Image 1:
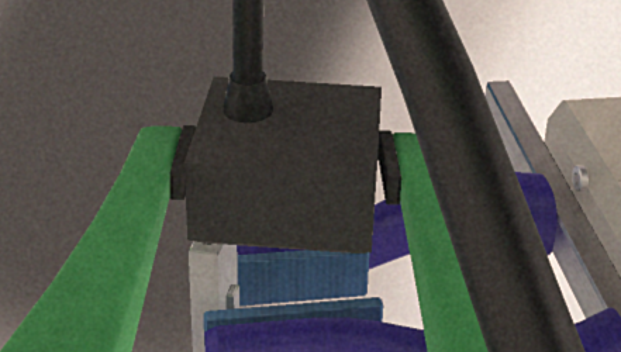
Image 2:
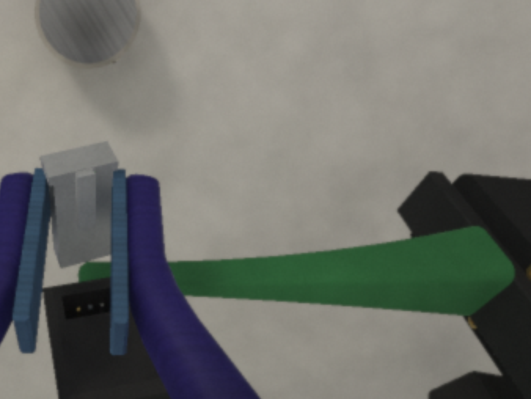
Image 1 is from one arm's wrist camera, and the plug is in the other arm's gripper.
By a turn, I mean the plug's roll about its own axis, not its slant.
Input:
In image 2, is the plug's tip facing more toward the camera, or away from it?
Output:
Away
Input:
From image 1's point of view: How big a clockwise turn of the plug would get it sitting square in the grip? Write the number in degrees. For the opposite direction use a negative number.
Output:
-20
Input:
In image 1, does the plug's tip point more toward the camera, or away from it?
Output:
Toward
